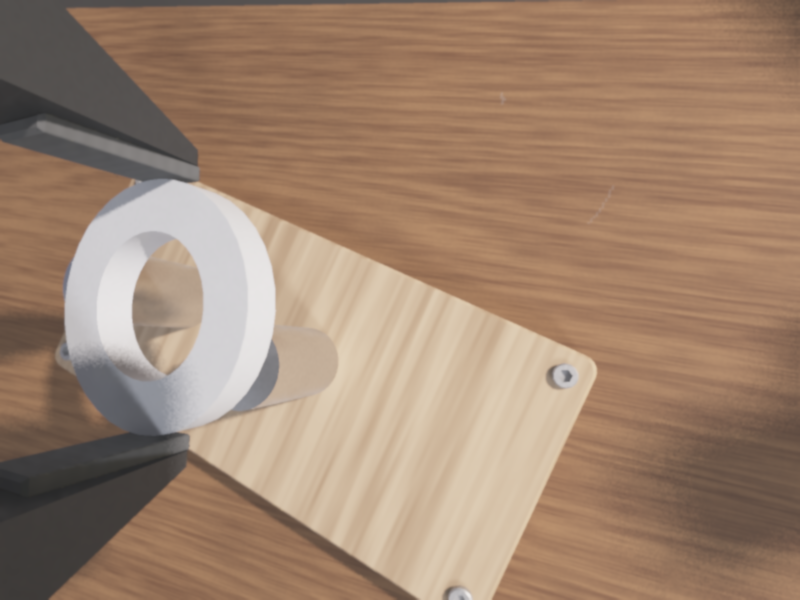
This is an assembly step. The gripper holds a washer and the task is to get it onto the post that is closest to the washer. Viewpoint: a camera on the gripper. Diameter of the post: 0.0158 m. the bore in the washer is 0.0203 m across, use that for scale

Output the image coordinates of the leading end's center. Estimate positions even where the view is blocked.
[179, 307]

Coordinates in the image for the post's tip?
[239, 366]

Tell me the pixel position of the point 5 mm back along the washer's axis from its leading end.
[149, 305]

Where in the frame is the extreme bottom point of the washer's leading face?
[176, 427]

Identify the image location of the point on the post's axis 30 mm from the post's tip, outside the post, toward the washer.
[93, 375]

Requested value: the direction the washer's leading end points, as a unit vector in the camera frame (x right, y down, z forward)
[0.40, 0.05, 0.92]

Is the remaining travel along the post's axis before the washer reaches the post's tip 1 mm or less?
no

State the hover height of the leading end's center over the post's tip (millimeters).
17.5

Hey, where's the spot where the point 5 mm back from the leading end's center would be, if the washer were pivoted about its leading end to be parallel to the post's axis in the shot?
[154, 304]

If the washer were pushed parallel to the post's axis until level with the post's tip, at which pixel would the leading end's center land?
[247, 314]

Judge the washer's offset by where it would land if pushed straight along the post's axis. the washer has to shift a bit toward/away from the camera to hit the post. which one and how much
away, 1.1 mm

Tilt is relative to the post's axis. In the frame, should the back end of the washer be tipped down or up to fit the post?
up

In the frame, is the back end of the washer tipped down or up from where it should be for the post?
down

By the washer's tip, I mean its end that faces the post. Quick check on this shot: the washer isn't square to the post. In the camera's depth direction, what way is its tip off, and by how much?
Toward the camera, 9°

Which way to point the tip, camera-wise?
Away from the camera.

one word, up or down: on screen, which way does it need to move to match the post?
down

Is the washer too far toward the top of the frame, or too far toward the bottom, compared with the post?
Too far toward the top
